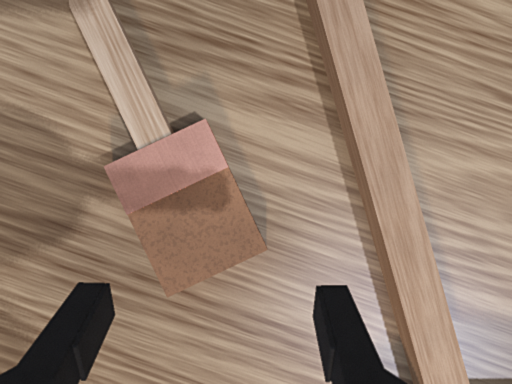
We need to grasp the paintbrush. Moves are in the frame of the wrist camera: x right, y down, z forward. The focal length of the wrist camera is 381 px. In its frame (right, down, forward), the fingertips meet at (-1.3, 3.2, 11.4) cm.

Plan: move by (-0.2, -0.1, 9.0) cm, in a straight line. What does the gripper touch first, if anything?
The paintbrush

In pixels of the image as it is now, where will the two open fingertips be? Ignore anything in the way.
(173, 249) and (285, 251)
